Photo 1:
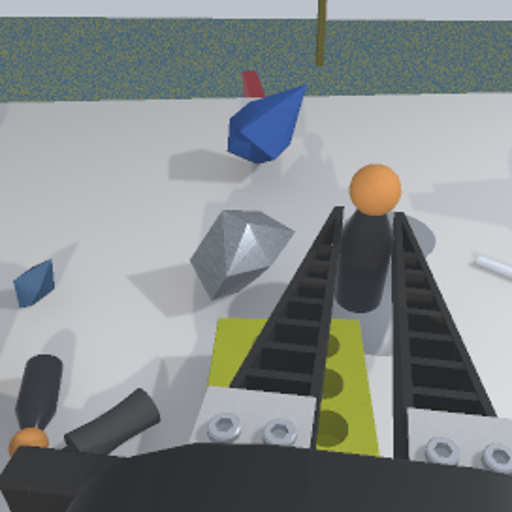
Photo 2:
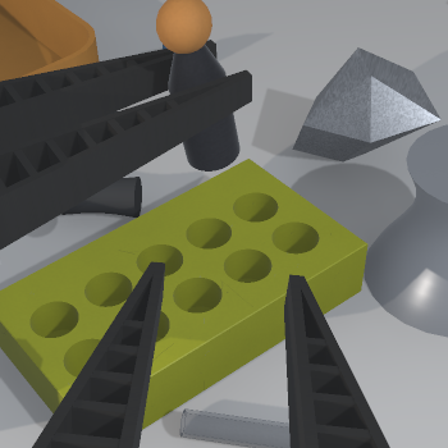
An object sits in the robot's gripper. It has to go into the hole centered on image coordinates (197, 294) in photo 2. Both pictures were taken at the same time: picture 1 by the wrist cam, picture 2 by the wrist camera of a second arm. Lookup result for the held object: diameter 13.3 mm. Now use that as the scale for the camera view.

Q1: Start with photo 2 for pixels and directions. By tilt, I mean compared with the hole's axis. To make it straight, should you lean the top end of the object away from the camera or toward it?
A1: away

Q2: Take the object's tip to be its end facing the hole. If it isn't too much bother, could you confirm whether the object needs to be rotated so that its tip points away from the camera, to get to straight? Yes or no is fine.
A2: No

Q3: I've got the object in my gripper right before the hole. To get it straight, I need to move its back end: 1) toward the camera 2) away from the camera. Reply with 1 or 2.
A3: 2

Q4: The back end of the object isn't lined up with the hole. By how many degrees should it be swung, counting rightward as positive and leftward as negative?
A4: +8°

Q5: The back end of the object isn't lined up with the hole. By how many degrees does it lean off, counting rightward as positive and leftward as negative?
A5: -8°

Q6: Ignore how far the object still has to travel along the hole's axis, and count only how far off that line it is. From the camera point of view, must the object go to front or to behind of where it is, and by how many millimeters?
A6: To behind, 2.8 mm

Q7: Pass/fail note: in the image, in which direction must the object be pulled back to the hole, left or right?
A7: Left
